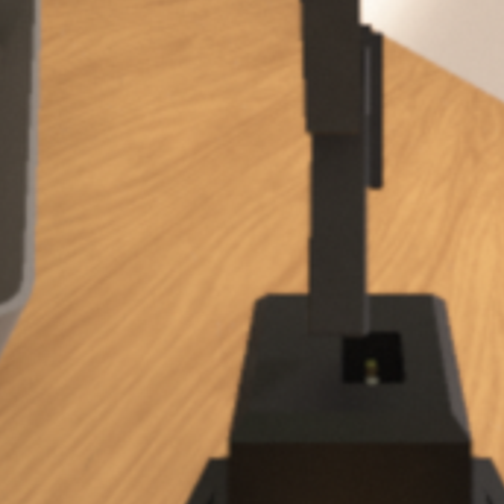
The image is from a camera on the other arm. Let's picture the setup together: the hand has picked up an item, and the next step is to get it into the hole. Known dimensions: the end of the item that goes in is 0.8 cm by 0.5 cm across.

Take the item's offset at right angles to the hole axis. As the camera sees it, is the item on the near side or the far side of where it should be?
the near side
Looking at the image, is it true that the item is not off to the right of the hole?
Yes
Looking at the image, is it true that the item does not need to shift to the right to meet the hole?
No
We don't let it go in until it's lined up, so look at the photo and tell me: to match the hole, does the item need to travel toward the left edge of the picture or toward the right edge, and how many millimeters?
Toward the right edge, 3 mm
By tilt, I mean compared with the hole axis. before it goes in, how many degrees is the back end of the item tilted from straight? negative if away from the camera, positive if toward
-21°
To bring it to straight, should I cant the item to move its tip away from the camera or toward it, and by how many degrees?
Tip away from the camera, 21°
